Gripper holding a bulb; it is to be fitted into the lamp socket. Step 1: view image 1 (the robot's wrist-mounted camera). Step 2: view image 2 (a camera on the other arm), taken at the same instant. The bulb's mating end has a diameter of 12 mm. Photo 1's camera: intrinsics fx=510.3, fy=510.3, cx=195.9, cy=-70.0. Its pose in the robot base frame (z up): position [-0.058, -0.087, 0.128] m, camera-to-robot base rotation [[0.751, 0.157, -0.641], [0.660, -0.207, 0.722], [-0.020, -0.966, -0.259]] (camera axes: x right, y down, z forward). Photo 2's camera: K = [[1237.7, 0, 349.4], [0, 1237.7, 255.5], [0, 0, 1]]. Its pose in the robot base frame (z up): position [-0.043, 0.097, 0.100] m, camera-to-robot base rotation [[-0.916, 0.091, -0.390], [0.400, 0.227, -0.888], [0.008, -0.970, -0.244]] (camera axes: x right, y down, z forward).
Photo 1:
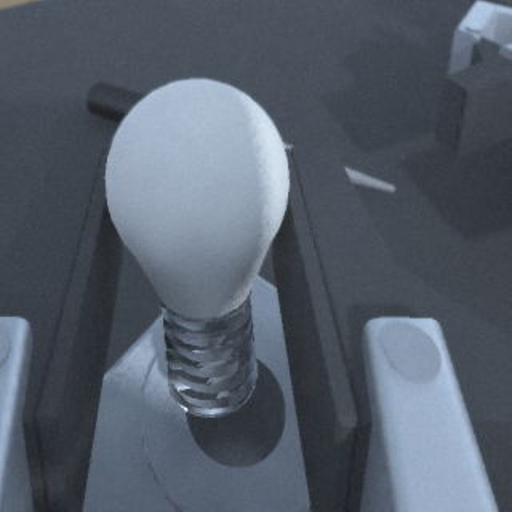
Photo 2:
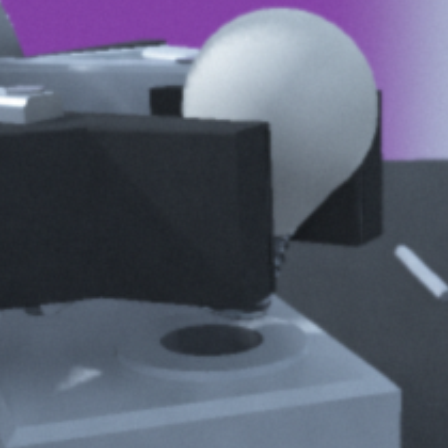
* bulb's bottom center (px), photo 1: [212, 378]
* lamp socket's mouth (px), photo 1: [235, 404]
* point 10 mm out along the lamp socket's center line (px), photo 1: [235, 346]
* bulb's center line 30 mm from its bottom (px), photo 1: [195, 145]
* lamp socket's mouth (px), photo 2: [212, 339]
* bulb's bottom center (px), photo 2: [224, 300]
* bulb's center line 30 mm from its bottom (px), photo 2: [288, 79]
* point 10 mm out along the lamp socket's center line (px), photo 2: [210, 263]
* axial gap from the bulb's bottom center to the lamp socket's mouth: 4 mm
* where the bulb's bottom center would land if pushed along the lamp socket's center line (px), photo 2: [225, 333]
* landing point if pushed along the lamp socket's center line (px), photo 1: [212, 403]

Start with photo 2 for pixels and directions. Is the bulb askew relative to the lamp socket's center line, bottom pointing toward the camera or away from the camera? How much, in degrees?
away, 6°

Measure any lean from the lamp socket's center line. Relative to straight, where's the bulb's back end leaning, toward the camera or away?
It's leaning toward the camera.

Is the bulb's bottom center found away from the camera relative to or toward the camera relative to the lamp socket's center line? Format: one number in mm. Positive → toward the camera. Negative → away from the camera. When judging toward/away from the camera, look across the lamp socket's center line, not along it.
-2

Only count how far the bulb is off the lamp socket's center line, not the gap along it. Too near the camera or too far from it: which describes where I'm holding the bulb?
Too far from it.

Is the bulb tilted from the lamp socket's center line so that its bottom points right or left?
left

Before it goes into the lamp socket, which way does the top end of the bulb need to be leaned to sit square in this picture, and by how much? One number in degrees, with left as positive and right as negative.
16°

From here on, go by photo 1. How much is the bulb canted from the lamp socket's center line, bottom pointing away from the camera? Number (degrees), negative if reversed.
-17

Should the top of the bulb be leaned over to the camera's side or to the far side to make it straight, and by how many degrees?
To the camera's side, 17 degrees.
